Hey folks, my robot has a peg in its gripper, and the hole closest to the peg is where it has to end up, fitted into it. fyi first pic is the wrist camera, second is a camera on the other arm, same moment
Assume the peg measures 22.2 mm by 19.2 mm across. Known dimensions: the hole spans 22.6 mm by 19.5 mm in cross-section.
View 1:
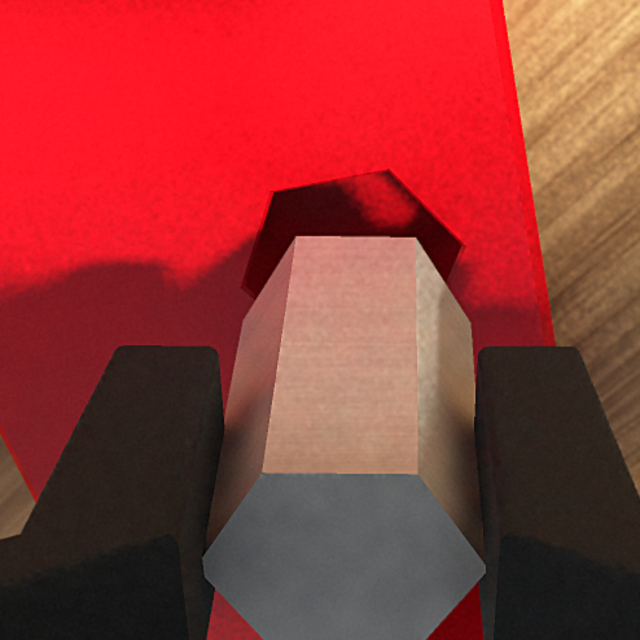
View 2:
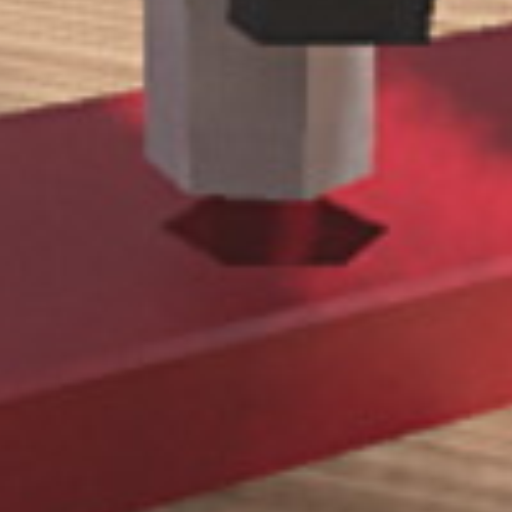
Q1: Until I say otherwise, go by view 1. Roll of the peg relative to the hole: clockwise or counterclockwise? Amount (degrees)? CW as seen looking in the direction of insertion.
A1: clockwise, 12°
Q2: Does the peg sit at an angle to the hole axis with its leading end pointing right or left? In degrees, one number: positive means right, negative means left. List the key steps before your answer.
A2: Leading end at [357, 321]
30 mm back along its center line: [343, 543]
If it were straight, that would be at [356, 543]
The difference has a component of 12.1 px left
At about 12.91 px/mm, that's 12.1 / 12.91 = 0.9 mm
Its back end leans asin(0.9 / 30) = 2° that way, so its leading end points right
=> 2
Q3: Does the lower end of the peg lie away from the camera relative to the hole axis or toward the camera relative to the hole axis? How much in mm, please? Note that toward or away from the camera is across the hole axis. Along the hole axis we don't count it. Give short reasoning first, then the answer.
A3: View 1: leading end at [357, 321], hole at [352, 267]
View 2: leading end at [259, 165], hole at [275, 227]
Let g be the gap along the axis, d the offset away from view 1's camera, and s the offset to the right in view 1
s ≈ 0.5 mm
In view 1 it looks 5.3 mm out along the axis: 0.53 g + 0.85 d = 5.3
In view 2 it looks 5.8 mm out along the axis: 0.93 g - 0.14 d - 0.33 s = 5.8
Solving: g = 6.7 mm, d = 2.0 mm
=> away, 2.0 mm
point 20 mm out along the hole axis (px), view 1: [351, 389]
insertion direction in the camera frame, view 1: [-0.04, -0.58, 0.81]
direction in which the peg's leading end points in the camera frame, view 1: [-0.01, -0.58, 0.81]
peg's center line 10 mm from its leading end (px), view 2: [258, 62]
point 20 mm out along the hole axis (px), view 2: [278, 25]
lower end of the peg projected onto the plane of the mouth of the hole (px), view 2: [258, 231]
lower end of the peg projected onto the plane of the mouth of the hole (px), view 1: [357, 284]
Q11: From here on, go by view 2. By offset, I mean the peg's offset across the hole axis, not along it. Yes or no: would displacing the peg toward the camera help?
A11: No
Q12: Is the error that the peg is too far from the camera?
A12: No
